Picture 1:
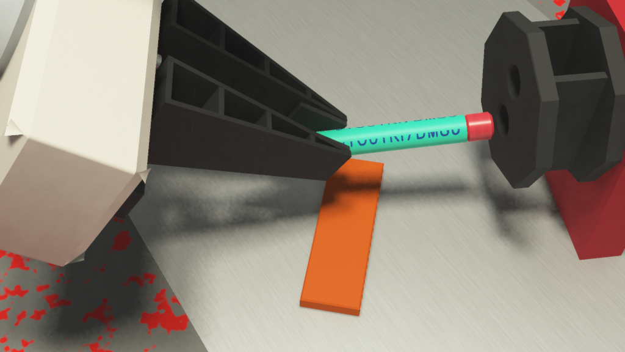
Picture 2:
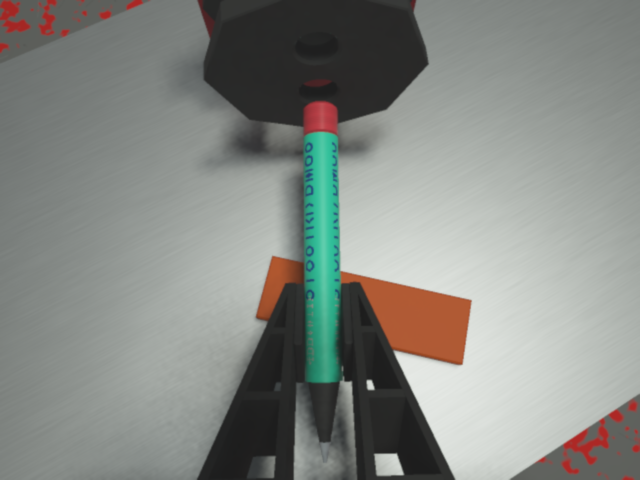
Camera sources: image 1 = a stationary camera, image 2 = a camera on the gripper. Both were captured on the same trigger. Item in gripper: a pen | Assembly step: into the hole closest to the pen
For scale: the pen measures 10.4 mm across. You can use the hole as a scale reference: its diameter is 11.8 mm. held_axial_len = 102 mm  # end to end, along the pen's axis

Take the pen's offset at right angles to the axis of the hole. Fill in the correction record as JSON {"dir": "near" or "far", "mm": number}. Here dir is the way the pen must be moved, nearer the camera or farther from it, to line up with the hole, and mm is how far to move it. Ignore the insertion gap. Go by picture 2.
{"dir": "near", "mm": 2.0}

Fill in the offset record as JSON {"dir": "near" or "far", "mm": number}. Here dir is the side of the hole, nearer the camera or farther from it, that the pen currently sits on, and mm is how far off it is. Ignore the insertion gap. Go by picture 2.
{"dir": "far", "mm": 2.0}

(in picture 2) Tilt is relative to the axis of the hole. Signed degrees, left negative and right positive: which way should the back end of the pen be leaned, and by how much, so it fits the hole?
+4°

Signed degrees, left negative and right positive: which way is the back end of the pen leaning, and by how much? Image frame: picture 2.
-4°

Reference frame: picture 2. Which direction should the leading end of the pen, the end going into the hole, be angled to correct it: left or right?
left

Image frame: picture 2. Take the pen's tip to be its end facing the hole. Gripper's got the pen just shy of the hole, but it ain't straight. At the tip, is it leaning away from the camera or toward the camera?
Toward

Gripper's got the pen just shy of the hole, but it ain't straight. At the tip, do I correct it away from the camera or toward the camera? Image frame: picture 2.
Away
